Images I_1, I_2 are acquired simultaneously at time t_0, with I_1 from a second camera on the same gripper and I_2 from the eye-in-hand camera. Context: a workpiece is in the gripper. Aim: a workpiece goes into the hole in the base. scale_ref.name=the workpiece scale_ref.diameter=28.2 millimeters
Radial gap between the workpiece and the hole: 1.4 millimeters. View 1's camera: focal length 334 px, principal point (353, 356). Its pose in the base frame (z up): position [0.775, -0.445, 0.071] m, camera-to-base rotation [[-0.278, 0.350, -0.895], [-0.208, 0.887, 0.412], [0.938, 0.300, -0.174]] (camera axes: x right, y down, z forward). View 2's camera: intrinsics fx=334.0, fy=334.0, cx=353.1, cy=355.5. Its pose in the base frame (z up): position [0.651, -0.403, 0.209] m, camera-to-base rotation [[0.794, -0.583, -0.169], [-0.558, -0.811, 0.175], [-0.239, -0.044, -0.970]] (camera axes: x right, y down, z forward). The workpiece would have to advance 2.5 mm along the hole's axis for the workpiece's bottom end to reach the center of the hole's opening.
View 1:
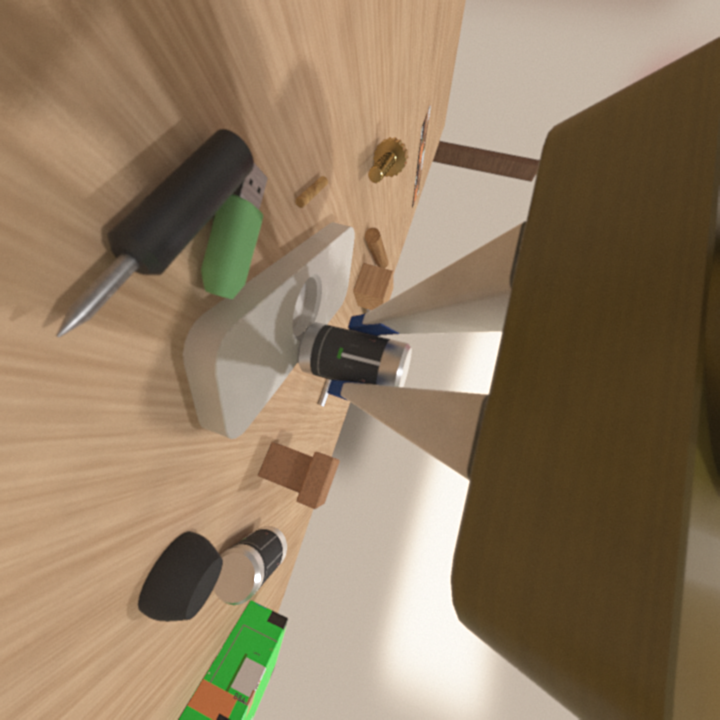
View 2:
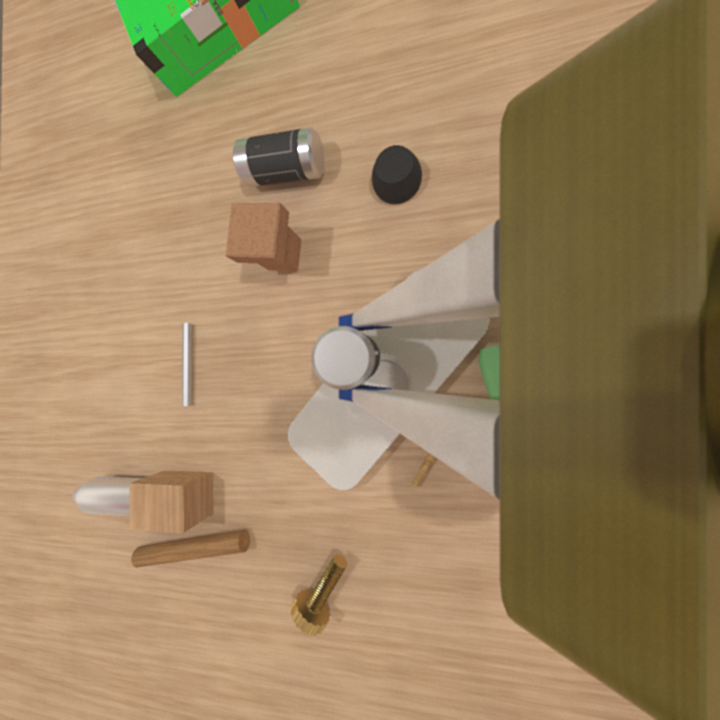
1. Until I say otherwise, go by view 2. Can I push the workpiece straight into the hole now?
Not yet. Tilt the workpiece's tail end 6° left and 3° up in the image, pivoting on its leading end. Shift the workpiece 14.7 mm right and 16.6 mm down in the image. Then push it straight in.
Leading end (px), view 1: (308, 346)
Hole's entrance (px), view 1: (308, 308)
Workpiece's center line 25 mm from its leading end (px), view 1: (351, 357)
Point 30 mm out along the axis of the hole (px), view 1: (363, 324)
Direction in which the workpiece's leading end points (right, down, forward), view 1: [-0.94, -0.24, 0.26]
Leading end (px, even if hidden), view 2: (357, 357)
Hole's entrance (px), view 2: (382, 385)
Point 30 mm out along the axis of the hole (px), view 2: (373, 387)
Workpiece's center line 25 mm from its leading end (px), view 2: (351, 357)
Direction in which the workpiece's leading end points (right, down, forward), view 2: [0.14, 0.00, 0.99]
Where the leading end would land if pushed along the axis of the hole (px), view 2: (358, 357)
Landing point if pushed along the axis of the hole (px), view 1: (303, 345)
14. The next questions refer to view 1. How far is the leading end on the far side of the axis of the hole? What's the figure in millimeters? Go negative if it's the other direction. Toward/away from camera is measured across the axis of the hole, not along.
10.6
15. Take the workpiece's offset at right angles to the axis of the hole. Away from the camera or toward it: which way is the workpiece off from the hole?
away
